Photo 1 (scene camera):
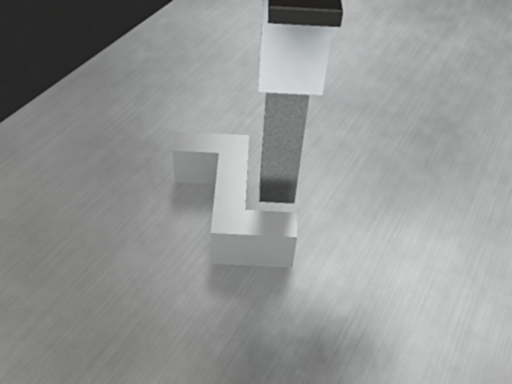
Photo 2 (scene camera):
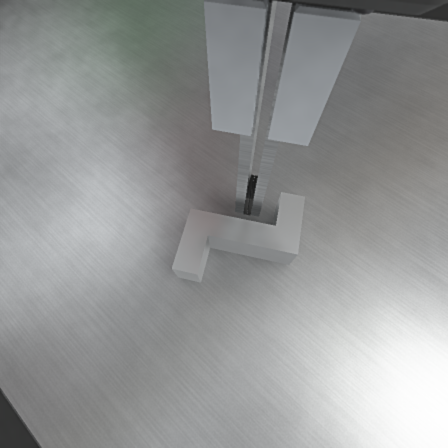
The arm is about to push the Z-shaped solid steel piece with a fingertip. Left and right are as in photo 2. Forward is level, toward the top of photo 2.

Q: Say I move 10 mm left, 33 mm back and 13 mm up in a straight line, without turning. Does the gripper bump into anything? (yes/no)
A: yes
